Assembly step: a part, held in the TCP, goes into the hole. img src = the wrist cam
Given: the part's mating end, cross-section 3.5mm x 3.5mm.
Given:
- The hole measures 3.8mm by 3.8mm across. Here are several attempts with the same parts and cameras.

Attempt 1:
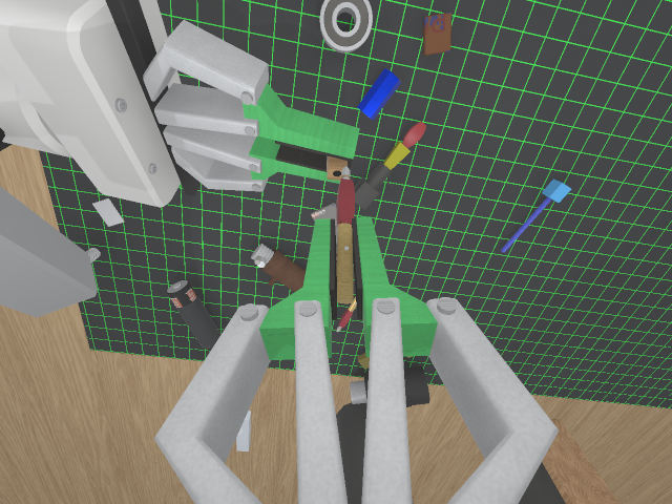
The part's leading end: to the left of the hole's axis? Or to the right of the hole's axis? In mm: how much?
4.1 mm right

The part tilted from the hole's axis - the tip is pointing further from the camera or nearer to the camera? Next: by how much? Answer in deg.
0°

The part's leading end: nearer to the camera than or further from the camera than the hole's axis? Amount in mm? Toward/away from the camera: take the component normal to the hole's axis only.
3.7 mm nearer

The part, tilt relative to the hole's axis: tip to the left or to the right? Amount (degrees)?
3° right
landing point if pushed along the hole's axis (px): (345, 167)
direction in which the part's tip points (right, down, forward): [0.03, -0.87, 0.48]

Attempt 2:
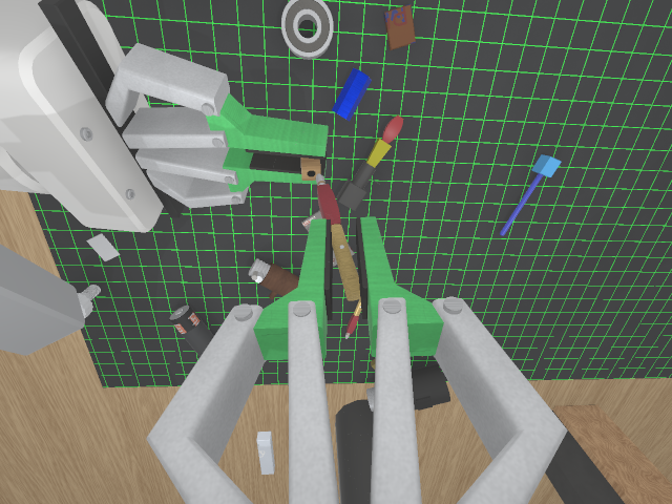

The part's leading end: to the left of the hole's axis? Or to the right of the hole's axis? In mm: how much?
3.2 mm right

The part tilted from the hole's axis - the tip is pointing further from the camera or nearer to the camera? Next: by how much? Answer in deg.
2° further

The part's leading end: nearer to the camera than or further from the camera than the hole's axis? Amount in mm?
0.7 mm further

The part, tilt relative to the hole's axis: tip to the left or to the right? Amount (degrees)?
7° left
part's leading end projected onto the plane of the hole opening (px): (318, 173)
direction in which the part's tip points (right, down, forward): [-0.23, -0.81, 0.55]

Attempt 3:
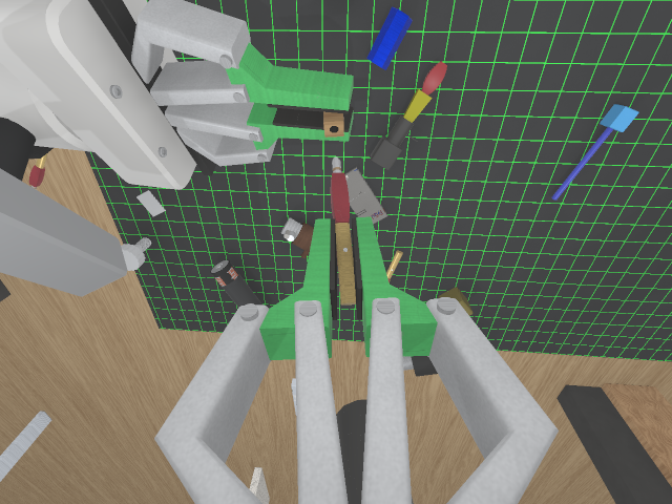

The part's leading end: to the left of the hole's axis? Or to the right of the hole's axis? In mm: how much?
0.3 mm right

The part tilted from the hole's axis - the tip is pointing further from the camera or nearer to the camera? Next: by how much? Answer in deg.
6° nearer

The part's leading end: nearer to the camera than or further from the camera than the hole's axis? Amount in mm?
4.4 mm further

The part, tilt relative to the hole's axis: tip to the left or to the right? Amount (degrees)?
3° left
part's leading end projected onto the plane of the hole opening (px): (335, 137)
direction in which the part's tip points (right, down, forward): [-0.08, -0.94, 0.33]
